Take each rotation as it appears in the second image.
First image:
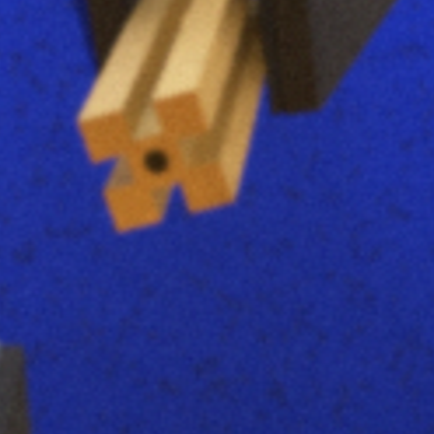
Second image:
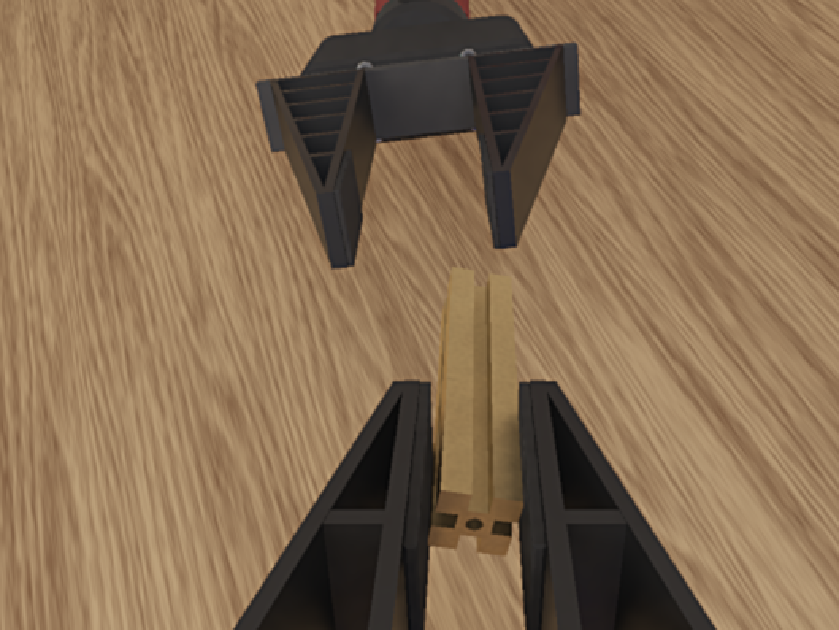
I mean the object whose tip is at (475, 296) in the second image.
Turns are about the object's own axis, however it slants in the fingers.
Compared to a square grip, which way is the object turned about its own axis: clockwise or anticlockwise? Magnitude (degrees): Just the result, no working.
11.5 degrees clockwise
